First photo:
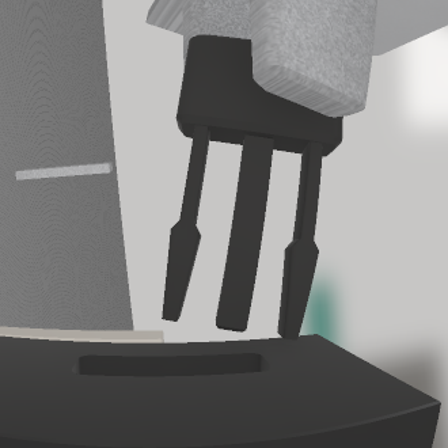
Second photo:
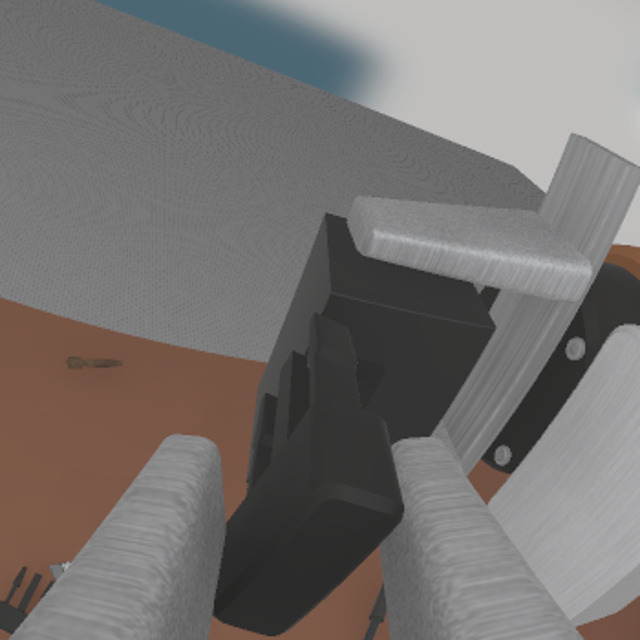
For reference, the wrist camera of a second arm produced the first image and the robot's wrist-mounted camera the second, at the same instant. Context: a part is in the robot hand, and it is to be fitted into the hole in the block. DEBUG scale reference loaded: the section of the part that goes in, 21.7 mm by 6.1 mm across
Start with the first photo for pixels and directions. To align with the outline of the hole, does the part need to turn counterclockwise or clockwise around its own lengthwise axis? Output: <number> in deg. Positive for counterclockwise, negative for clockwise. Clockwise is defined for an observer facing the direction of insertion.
+10

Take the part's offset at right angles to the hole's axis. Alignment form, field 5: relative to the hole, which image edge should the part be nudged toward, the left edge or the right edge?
Left edge

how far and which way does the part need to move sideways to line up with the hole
7.4 mm left

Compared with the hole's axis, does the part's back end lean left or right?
Right

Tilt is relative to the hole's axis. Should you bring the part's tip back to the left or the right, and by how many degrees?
The right, 10°

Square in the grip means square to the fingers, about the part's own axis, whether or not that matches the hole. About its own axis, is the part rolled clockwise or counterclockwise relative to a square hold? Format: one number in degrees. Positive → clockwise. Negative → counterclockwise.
+27

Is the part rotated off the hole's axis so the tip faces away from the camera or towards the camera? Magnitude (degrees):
5 degrees towards

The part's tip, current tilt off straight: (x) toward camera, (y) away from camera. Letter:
x

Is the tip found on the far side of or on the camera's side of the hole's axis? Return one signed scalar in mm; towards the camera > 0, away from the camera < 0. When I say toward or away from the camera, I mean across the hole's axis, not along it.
-11.6

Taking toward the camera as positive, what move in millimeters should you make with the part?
11.6 mm

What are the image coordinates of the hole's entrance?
(172, 365)

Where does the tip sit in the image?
(229, 327)

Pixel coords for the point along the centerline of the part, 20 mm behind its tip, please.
(251, 194)

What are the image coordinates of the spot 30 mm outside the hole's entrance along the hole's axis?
(171, 115)

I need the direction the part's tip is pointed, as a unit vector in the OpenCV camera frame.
[-0.18, 0.97, -0.17]

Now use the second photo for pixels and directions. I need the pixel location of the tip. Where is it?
(303, 366)

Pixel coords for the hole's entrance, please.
(344, 407)

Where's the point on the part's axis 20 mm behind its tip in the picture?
(301, 438)

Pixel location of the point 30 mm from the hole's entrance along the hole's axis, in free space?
(354, 546)

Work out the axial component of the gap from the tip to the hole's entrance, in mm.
1.9

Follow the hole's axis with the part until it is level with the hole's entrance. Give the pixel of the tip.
(303, 359)

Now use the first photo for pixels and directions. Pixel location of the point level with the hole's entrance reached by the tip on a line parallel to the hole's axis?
(229, 340)

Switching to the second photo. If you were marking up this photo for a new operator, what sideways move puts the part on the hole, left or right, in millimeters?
Right, 6.7 mm

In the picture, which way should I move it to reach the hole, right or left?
right
